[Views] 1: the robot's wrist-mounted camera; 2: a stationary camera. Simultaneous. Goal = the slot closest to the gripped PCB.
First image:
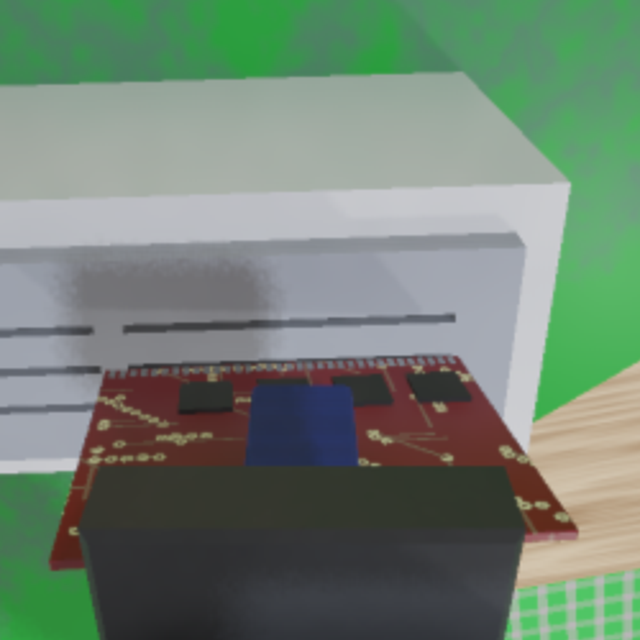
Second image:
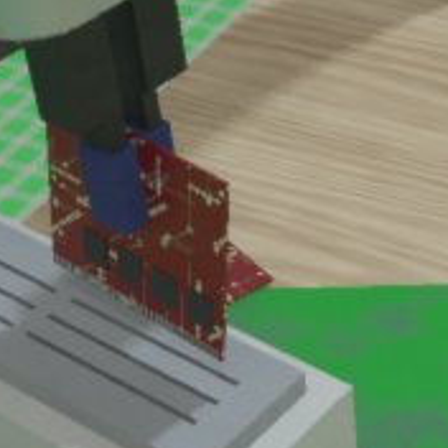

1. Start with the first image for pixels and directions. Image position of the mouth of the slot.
(288, 323)
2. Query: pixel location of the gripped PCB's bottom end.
(284, 366)
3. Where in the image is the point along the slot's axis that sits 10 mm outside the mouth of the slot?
(289, 345)
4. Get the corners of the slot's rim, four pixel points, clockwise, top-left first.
(125, 324), (451, 314), (450, 322), (127, 333)
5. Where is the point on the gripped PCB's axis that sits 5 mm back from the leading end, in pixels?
(286, 376)
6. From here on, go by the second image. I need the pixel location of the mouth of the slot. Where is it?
(151, 340)
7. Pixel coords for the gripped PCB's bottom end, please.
(136, 309)
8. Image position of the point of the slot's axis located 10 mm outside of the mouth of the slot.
(147, 316)
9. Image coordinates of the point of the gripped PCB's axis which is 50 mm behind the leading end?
(134, 172)
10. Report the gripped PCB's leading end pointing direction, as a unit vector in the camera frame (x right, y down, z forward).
[-0.11, 0.81, 0.57]
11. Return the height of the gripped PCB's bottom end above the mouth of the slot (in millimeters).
14 mm
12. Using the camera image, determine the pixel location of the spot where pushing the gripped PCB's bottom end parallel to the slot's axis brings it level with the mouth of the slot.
(143, 343)
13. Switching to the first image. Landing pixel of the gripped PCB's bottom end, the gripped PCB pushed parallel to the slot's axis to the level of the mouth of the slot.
(284, 334)
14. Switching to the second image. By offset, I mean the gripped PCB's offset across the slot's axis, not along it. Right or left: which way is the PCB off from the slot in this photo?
It's off to the left.
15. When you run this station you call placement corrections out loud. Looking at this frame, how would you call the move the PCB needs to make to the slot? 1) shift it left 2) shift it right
2
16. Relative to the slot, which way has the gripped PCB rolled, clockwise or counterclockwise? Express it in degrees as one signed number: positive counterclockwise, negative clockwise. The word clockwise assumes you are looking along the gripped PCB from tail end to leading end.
-1.4
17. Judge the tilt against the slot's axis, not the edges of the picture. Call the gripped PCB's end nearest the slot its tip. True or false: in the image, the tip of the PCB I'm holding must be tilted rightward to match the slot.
True
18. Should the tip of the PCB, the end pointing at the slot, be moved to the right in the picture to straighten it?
Yes
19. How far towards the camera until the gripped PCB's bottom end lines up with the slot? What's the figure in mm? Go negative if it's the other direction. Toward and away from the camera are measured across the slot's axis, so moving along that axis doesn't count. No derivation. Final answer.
-1
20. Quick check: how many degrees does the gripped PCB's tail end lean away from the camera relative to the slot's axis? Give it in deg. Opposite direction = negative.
0.8
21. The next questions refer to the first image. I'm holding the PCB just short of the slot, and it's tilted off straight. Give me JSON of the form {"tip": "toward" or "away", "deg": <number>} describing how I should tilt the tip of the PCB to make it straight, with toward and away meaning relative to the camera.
{"tip": "toward", "deg": 6.1}
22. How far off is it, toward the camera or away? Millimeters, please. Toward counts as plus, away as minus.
-2 mm
